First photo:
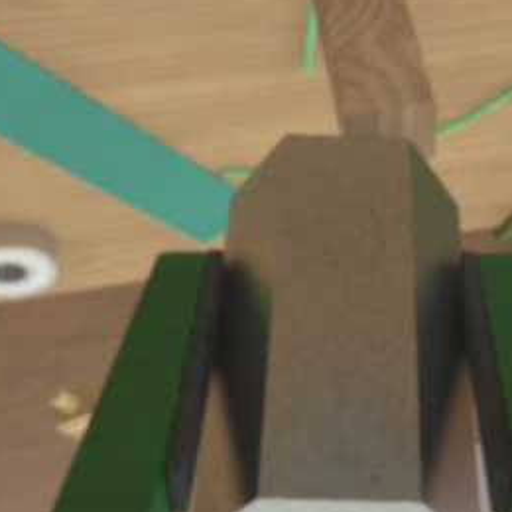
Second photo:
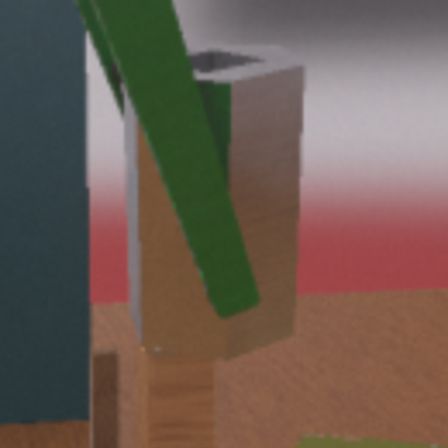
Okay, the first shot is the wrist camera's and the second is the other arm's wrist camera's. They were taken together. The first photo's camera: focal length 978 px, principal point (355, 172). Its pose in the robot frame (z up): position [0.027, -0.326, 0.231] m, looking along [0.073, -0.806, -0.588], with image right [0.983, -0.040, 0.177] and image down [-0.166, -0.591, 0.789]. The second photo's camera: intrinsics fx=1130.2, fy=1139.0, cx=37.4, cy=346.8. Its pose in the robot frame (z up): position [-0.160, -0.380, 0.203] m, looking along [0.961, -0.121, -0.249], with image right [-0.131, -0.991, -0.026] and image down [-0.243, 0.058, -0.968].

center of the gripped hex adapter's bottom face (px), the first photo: (344, 200)
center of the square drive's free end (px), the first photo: (391, 138)
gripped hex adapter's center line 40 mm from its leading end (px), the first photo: (338, 483)
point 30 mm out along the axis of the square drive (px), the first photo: (441, 331)
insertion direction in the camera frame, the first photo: [-0.18, -0.79, 0.59]
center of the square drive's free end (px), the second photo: (174, 345)
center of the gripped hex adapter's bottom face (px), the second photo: (209, 323)
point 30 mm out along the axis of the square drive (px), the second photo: (175, 186)
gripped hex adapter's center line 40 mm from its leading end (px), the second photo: (210, 104)
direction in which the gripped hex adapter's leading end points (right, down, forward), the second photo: [0.06, 0.90, 0.43]
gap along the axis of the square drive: 6 mm
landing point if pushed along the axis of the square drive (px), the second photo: (208, 354)
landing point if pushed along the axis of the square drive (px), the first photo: (337, 167)
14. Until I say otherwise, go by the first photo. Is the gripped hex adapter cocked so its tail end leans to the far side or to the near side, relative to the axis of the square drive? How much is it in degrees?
near side, 4.6°
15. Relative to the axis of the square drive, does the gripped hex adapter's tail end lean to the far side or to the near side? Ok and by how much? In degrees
near side, 4.6°
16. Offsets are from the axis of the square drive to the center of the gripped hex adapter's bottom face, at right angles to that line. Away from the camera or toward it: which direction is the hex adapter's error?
Away from the camera.
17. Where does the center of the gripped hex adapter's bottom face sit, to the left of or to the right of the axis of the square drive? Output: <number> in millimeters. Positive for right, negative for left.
-8
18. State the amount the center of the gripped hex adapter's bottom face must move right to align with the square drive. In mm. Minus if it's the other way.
+8
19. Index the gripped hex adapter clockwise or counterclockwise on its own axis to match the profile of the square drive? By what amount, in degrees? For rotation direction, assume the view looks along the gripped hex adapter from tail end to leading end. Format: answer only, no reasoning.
clockwise, 25.4°
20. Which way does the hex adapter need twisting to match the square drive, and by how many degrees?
Clockwise, 25.4°
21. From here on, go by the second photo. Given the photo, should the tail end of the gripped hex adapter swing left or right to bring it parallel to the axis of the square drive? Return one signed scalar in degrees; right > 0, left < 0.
+0.5
